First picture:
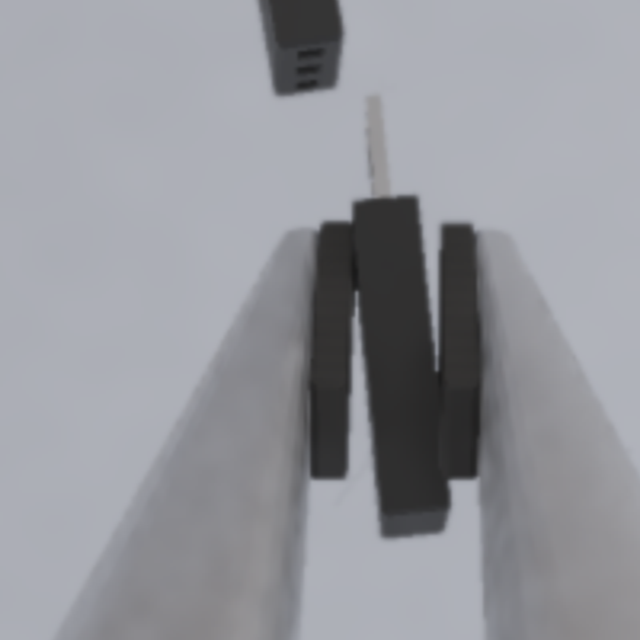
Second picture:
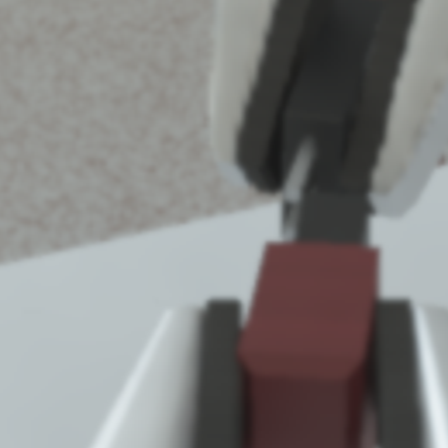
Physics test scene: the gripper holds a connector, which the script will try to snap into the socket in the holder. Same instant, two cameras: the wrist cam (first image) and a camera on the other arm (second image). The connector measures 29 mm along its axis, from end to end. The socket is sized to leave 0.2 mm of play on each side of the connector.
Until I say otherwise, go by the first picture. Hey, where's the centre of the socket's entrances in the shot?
(309, 69)

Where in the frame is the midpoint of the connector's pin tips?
(372, 114)

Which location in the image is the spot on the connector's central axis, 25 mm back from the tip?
(409, 468)

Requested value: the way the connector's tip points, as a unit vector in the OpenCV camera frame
[-0.12, -0.93, 0.33]

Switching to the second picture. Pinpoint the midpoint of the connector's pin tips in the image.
(290, 235)

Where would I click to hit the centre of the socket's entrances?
(337, 262)

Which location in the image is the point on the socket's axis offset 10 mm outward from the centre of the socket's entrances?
(351, 193)

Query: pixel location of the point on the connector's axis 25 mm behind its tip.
(350, 73)

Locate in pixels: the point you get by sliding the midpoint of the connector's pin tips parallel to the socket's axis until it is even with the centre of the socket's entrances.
(284, 262)

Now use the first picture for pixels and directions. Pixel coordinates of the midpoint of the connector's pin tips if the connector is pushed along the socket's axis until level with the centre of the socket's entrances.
(363, 62)

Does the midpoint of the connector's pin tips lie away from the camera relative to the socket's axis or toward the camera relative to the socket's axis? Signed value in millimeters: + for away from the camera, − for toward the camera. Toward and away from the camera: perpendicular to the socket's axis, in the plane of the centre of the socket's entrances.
0.6

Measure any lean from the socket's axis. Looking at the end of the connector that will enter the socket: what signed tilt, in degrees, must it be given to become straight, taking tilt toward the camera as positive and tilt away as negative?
3°

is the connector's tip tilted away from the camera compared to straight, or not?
yes

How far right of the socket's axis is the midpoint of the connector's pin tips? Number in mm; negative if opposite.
3.8

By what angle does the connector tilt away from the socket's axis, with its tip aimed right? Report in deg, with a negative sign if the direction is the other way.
4

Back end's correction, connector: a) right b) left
a

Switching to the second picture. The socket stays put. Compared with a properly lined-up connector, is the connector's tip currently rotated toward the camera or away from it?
The tip is rotated 3° away from the camera.

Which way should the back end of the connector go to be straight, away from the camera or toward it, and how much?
Away from the camera, 3 degrees.
